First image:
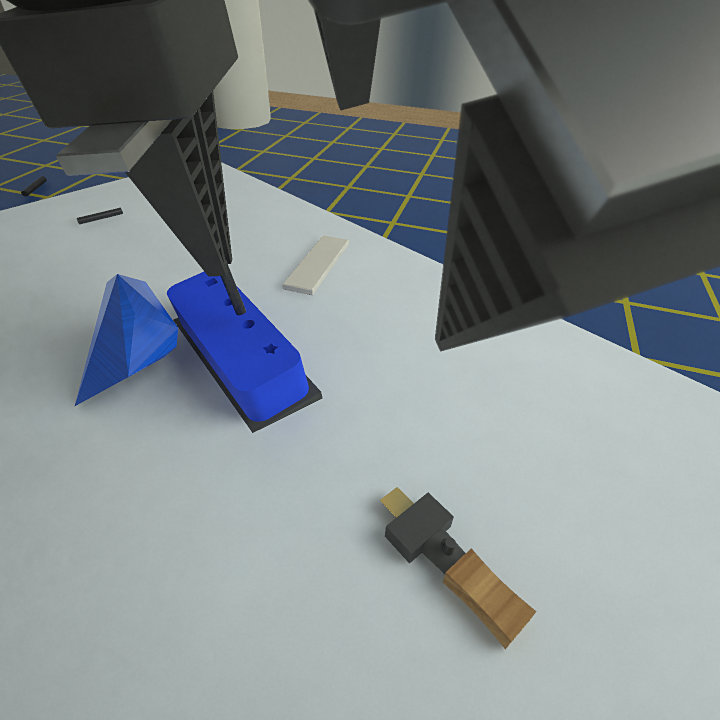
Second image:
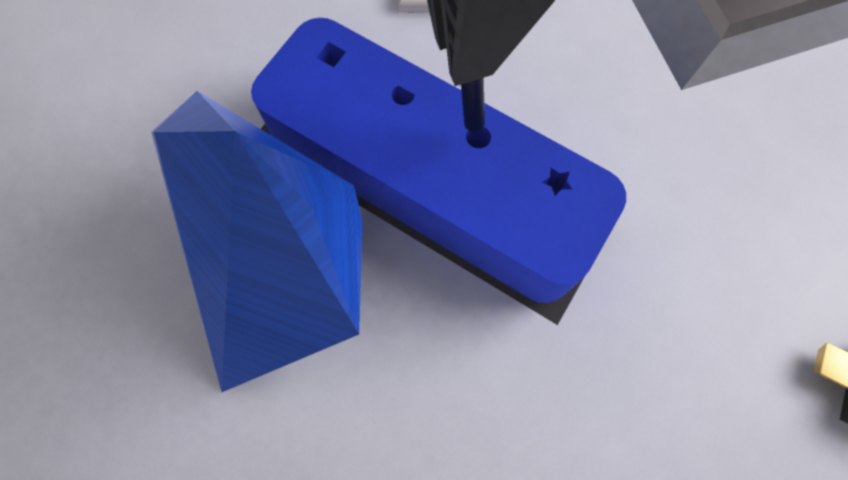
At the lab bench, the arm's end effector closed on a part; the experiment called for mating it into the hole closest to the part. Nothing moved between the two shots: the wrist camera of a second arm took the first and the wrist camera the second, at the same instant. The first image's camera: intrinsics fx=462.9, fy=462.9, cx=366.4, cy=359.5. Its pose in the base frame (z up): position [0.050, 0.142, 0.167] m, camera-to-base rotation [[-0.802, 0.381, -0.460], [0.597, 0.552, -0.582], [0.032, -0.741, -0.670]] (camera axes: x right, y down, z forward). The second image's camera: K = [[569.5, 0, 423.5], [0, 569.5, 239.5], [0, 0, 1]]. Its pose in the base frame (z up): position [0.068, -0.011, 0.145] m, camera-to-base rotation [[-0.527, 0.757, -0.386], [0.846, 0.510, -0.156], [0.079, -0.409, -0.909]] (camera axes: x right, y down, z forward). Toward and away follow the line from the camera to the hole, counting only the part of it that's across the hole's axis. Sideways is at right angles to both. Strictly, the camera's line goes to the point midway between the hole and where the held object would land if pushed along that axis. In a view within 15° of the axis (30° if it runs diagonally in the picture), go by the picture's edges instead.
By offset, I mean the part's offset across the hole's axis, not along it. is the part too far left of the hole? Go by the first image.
yes
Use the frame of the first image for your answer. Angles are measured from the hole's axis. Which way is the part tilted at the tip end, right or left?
Right
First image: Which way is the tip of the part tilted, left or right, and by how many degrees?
Right, 2 degrees
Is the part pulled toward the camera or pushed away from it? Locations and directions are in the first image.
pushed
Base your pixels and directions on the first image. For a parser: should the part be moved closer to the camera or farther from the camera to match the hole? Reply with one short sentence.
It should be moved closer to the camera.
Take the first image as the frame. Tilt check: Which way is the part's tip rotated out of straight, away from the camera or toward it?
The tip is rotated 8° toward the camera.
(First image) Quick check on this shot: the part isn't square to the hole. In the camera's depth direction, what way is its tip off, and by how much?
Toward the camera, 8°
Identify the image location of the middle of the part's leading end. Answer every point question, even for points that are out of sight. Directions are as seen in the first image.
(241, 312)
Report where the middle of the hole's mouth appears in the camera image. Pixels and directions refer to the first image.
(248, 324)
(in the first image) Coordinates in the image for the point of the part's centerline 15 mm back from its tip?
(230, 285)
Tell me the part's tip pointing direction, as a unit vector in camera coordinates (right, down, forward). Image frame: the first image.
[0.16, 0.76, 0.63]
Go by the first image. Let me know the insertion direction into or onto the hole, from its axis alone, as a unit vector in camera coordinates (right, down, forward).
[0.08, 0.68, 0.73]
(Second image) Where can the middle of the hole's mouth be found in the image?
(478, 137)
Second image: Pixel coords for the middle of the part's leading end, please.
(474, 122)
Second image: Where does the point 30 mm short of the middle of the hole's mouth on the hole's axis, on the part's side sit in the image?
(492, 67)
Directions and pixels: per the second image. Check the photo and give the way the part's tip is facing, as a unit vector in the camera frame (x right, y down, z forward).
[0.11, 0.38, 0.92]
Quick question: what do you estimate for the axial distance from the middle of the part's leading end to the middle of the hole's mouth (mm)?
7.4 mm
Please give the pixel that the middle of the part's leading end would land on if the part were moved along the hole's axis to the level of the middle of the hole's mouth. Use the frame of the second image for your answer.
(471, 137)
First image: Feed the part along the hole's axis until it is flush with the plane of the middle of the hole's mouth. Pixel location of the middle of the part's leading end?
(245, 323)
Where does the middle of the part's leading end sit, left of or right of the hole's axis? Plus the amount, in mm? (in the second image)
left, 1.7 mm
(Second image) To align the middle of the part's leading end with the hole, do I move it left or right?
right
